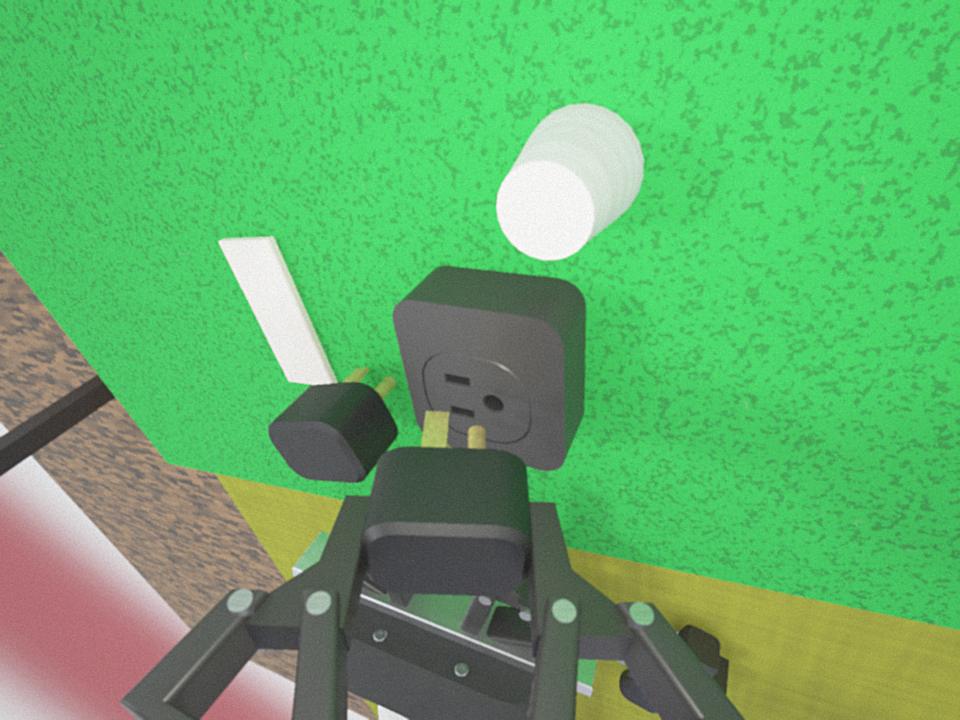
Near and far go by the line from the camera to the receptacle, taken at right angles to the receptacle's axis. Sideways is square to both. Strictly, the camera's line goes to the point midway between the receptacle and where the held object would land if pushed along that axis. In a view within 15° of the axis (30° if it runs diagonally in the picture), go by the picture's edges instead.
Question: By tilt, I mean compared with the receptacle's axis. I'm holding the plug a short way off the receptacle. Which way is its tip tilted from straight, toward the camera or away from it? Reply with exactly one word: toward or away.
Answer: away
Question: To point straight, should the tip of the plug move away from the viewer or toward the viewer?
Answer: toward
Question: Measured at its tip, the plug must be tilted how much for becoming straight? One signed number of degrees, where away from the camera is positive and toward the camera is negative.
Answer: -11°
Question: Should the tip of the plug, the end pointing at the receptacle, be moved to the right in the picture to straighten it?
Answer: Yes
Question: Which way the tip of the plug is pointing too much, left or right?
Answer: It points too much to the left.
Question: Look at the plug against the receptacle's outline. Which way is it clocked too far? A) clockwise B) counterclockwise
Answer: A
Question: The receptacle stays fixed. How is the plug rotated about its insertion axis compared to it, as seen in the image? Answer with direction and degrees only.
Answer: clockwise 8 degrees
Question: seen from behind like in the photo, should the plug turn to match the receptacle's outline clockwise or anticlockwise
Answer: anticlockwise
